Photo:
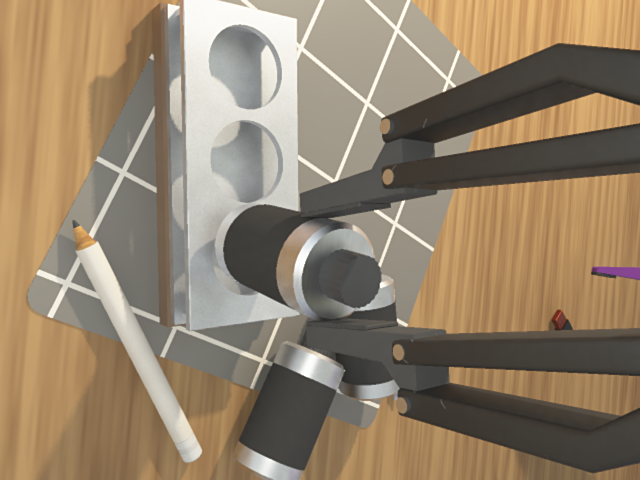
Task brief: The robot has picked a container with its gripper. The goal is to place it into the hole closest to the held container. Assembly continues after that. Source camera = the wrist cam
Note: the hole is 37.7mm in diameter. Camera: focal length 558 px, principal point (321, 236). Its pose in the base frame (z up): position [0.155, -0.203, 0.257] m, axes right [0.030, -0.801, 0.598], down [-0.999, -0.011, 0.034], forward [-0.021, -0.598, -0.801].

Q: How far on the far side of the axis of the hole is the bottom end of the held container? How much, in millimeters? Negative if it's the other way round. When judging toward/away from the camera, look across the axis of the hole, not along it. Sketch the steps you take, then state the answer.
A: Leading end at (250, 242), hole at (249, 254)
Gap along the axis ≈ 7.0 mm
Pushed straight in, it lands at (243, 241)
Its miss has a component of 7.8 px closer to the camera
Scale that way ≈ 1.93 px/mm
Offset = 7.8 / 1.93 = 4.0 mm
So: -4.0

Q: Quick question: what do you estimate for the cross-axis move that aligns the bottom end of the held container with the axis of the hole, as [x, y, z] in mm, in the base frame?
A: [-5.9, -3.5, 0.0]

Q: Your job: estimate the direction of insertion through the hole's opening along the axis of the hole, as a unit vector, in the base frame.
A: [0.00, 0.00, -1.00]

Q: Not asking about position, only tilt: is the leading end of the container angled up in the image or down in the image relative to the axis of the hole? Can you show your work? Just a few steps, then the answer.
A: Leading end at (250, 242)
50 mm back along its center line: (316, 265)
If it were straight, that would be at (317, 248)
The difference has a component of 17.6 px down in the image
At about 2.68 px/mm, that's 17.6 / 2.68 = 6.6 mm
Its back end leans asin(6.6 / 50) = 8° that way, so its leading end points up in the image
So: Up

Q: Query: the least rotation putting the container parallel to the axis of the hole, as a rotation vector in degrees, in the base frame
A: [0, 8, 0]

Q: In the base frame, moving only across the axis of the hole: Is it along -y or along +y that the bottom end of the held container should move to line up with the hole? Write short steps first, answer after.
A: Move down in the image ≈ 5.5 mm, along [-1.00, 0.09, 0.00]
Move farther from the camera ≈ 4.0 mm, along [-0.09, -1.00, 0.00]
y: 5.5 × 0.09 + 4.0 × -1.0 = -3.5 mm
So: -y

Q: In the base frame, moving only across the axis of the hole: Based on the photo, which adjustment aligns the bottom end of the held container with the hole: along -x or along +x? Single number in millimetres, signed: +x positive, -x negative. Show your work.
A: Move down in the image ≈ 5.5 mm, along [-1.00, 0.09, 0.00]
Move farther from the camera ≈ 4.0 mm, along [-0.09, -1.00, 0.00]
x: 5.5 × -1.0 + 4.0 × -0.09 = -5.9 mm
So: -5.9
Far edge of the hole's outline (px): (283, 257)
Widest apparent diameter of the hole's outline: 82 px
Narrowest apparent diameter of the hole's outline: 71 px
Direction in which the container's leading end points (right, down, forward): [-0.59, -0.17, 0.79]
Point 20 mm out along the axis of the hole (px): (272, 257)
